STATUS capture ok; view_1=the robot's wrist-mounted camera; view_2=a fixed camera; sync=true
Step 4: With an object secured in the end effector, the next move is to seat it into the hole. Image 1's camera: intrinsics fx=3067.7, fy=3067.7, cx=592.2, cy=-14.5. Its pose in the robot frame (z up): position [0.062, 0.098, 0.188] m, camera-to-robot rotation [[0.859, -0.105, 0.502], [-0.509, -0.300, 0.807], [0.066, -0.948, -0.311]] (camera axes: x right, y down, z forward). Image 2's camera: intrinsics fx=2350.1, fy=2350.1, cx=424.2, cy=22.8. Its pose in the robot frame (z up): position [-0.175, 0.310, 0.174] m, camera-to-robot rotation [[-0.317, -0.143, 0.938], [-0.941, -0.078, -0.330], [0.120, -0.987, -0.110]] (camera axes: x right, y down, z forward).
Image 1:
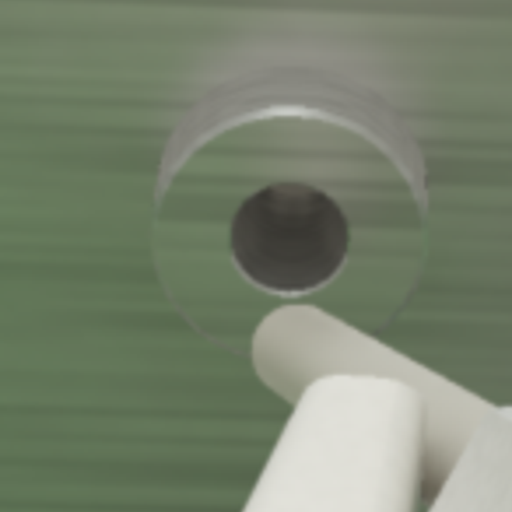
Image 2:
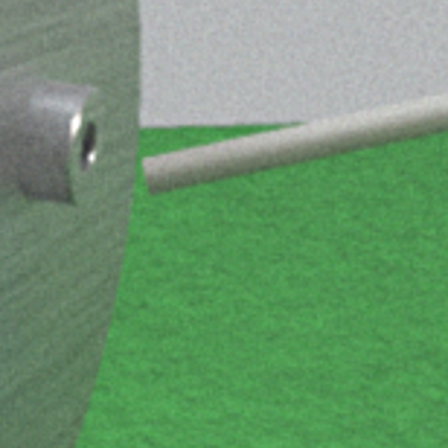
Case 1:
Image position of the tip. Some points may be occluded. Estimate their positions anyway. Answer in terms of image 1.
[296, 350]
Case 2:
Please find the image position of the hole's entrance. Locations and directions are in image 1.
[289, 239]
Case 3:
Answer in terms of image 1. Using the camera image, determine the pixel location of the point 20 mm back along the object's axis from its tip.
[366, 394]
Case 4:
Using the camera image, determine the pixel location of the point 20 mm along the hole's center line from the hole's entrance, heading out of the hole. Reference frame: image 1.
[279, 390]
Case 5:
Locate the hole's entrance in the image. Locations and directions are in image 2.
[88, 146]
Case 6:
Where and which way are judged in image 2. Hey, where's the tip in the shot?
[147, 177]
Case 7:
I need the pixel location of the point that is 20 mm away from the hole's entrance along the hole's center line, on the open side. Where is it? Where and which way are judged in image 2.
[231, 167]
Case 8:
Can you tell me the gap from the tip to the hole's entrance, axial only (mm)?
8.4 mm
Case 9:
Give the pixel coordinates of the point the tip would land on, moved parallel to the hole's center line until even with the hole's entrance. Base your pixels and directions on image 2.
[87, 168]
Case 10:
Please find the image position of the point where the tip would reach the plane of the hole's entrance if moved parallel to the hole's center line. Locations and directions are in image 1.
[300, 288]
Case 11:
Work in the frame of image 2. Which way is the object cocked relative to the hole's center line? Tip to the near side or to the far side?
Near side
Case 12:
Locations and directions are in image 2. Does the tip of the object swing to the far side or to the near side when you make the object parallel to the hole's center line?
Far side
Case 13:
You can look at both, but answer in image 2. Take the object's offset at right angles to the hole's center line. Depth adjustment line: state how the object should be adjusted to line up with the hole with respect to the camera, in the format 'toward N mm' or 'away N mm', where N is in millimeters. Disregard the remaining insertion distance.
toward 1.3 mm
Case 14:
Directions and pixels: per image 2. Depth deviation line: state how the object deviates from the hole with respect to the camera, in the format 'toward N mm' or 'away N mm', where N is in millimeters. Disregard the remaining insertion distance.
away 1.3 mm
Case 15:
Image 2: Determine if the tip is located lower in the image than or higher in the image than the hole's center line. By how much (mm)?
Lower, 2.9 mm
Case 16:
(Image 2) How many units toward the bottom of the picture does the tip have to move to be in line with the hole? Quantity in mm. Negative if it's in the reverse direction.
-2.9
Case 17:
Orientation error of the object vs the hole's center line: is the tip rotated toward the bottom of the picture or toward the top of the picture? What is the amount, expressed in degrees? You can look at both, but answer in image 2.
Down, 20.5 degrees
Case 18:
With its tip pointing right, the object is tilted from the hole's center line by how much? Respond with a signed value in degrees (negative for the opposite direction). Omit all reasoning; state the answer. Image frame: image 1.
-10.1
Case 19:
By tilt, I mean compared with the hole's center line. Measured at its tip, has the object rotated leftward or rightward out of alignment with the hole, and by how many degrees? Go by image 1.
Leftward, 10.1°
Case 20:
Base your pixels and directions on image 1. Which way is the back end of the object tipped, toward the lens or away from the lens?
Toward the lens
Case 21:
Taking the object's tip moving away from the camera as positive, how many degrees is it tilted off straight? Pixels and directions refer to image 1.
19.3°
